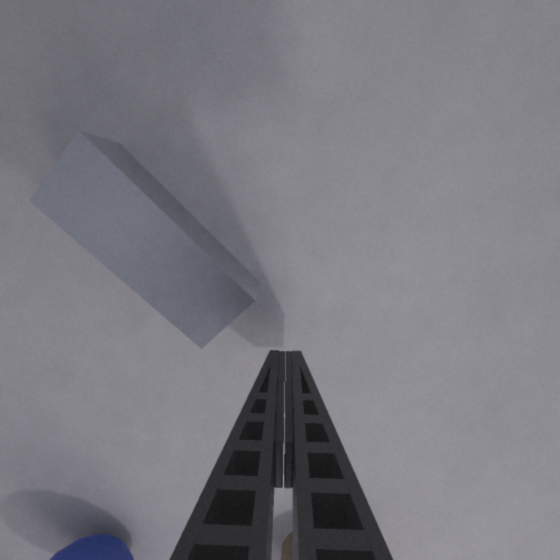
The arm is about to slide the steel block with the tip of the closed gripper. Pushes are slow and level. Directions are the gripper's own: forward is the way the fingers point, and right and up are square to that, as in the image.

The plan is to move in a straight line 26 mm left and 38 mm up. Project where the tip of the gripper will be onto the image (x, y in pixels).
(213, 276)

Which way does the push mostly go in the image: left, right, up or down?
up

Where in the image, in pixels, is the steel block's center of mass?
(161, 247)

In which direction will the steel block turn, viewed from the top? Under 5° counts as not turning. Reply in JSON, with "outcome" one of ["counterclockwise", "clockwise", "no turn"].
{"outcome": "counterclockwise"}

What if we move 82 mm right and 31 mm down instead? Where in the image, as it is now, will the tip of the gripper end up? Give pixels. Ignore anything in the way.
(474, 434)

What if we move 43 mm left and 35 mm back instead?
(128, 444)

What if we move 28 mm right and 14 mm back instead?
(365, 394)
